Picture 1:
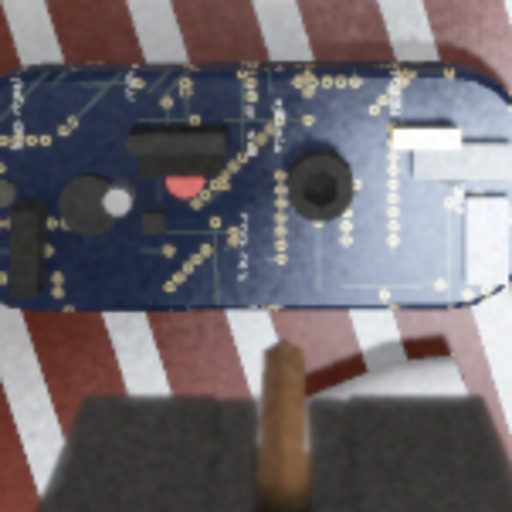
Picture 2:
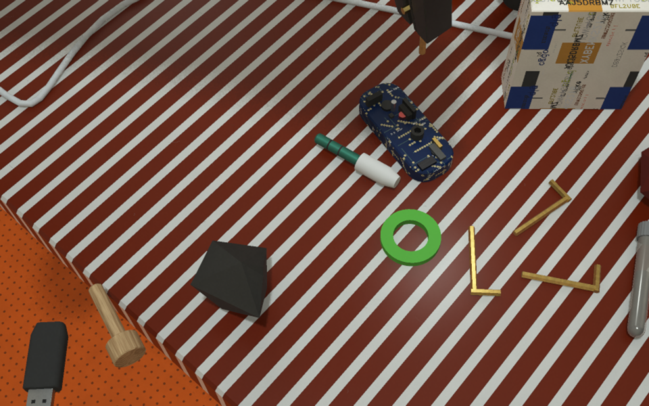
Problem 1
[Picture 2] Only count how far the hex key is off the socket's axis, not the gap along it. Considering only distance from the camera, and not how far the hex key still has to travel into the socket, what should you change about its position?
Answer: Move it closer to the camera
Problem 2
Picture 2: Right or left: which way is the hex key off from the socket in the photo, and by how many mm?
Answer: Left, 2.9 mm
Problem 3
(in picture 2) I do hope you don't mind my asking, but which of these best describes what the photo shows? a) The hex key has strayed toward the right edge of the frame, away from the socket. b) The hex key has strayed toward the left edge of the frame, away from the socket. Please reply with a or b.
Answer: b
